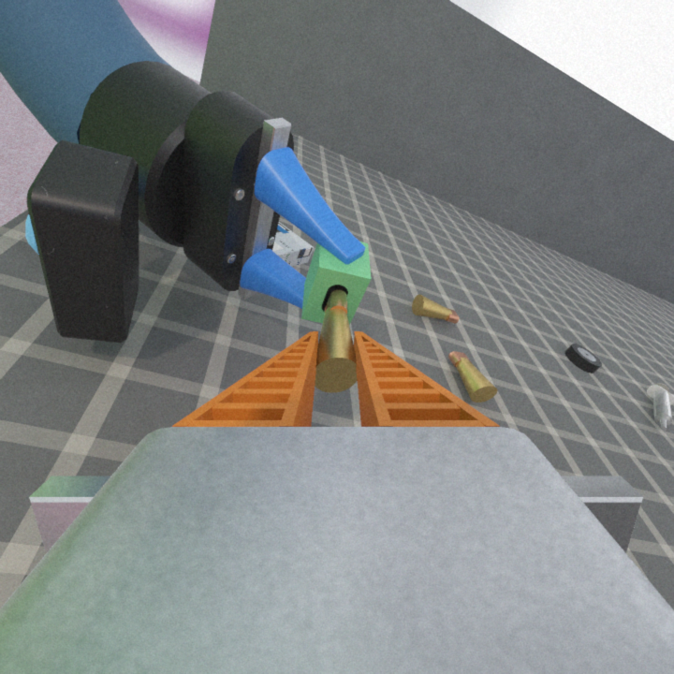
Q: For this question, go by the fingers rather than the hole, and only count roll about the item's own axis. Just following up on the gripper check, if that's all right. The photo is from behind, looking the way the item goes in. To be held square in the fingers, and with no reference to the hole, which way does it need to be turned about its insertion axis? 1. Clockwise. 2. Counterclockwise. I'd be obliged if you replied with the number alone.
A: 2
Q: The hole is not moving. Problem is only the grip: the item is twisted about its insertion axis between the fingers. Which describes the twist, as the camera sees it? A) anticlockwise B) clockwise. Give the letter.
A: B
